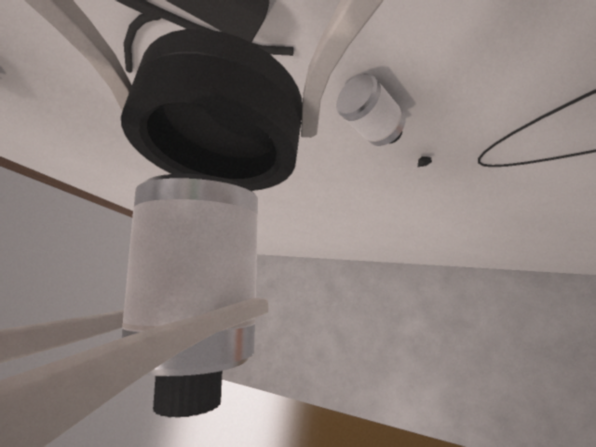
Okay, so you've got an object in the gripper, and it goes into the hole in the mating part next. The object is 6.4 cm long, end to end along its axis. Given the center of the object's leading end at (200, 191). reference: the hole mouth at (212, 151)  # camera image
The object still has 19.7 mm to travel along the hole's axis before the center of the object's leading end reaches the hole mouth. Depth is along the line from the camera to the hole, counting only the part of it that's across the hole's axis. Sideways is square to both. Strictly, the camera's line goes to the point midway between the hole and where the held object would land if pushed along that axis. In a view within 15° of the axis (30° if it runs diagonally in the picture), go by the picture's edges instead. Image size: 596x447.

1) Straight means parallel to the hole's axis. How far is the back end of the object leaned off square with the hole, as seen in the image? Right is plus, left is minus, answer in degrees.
9°

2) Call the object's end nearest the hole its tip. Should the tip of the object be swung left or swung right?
It should be swung right.

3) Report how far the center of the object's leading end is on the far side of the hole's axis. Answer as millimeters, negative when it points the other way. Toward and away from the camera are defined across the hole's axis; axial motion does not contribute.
-7

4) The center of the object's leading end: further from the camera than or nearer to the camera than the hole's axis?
nearer

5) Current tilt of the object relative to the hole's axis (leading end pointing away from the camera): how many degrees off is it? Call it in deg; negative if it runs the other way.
-8

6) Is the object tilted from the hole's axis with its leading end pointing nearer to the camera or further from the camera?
nearer

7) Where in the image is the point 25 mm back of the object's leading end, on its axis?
(195, 269)

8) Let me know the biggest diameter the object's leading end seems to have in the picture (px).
109

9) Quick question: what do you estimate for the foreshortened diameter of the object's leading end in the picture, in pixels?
29

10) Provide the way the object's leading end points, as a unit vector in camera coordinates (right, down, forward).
[0.00, -0.98, 0.18]

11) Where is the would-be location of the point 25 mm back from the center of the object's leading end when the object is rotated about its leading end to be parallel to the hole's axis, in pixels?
(182, 266)

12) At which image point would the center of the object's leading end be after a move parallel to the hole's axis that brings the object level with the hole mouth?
(212, 140)
